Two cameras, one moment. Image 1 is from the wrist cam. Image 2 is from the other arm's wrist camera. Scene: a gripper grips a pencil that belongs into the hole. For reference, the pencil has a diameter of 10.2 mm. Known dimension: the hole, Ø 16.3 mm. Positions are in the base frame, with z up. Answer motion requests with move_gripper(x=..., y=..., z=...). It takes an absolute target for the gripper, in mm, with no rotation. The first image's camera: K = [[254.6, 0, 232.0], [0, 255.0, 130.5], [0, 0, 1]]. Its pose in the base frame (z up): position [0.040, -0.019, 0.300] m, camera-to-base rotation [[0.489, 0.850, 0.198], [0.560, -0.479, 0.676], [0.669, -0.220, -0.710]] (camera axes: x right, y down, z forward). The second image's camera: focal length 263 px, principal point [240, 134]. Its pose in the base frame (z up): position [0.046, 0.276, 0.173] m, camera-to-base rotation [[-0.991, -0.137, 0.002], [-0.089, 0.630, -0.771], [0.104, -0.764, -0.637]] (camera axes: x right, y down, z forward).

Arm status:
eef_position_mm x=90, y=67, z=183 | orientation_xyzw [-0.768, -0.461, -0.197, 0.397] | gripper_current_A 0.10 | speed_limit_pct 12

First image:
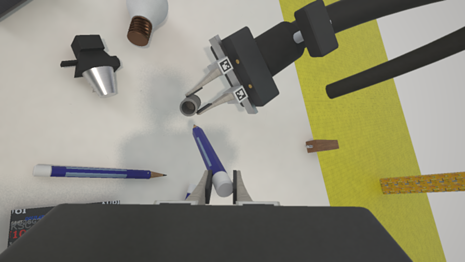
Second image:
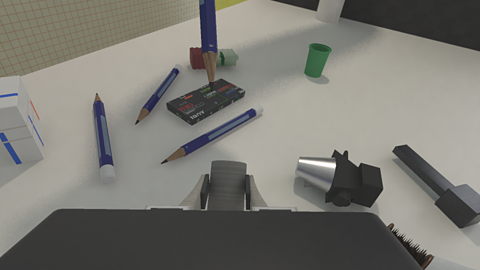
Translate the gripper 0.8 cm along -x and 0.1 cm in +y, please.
move_gripper(x=82, y=68, z=183)
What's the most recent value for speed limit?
12%
